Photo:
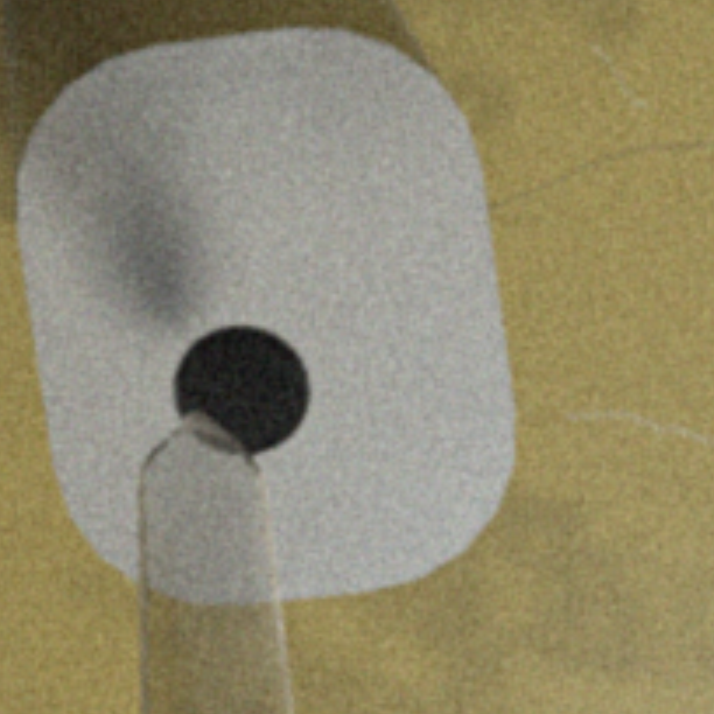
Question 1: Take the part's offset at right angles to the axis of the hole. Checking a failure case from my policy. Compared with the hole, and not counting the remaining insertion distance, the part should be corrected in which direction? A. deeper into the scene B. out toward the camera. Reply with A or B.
A
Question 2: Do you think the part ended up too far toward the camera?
Yes
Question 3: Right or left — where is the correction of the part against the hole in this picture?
Right
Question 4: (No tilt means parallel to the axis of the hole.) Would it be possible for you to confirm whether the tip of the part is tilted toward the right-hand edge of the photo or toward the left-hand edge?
It is tilted toward the right-hand edge.
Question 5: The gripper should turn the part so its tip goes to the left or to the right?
So the tip goes to the left.
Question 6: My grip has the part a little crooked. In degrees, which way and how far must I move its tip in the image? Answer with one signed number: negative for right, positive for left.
4°
